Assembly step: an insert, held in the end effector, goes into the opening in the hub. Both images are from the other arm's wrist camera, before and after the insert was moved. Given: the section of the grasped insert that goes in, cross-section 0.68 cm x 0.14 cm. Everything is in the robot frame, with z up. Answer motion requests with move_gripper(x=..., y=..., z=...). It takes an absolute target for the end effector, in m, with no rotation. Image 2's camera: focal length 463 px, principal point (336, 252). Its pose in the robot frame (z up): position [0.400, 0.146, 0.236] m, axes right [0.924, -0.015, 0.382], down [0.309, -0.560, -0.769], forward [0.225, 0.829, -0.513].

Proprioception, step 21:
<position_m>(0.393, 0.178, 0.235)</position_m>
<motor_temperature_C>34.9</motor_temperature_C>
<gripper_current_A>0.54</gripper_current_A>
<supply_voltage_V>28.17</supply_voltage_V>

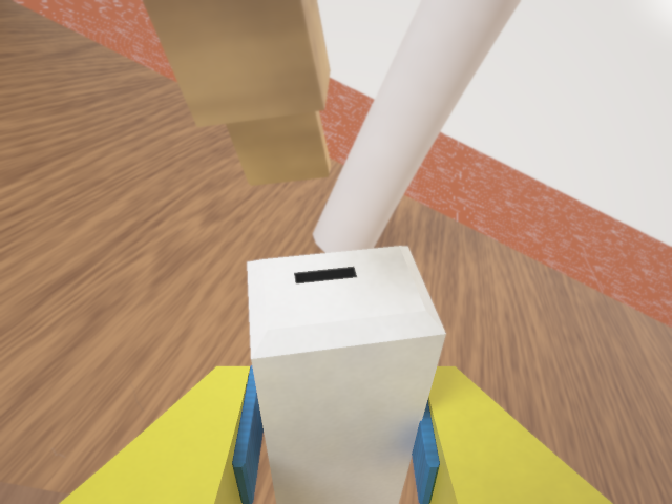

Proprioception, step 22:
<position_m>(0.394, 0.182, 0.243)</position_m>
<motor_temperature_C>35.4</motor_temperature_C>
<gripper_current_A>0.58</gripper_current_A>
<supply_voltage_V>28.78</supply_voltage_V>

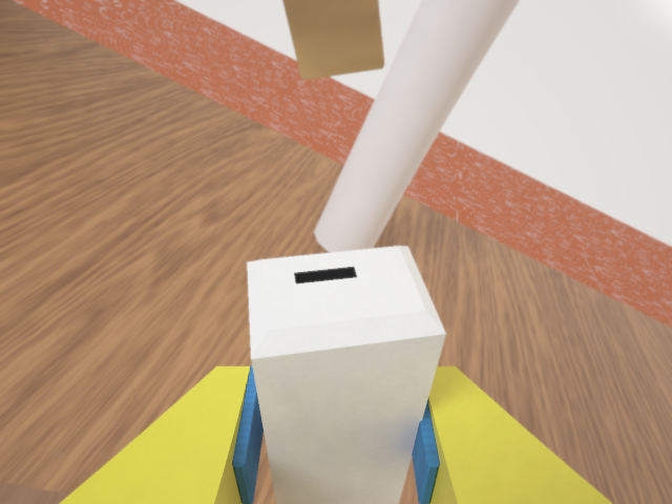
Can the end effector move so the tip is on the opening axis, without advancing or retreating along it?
move_gripper(x=0.393, y=0.184, z=0.243)
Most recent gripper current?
0.58 A
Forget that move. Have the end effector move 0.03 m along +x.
move_gripper(x=0.424, y=0.182, z=0.243)
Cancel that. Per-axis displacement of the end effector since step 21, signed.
(0.001, 0.004, 0.008)
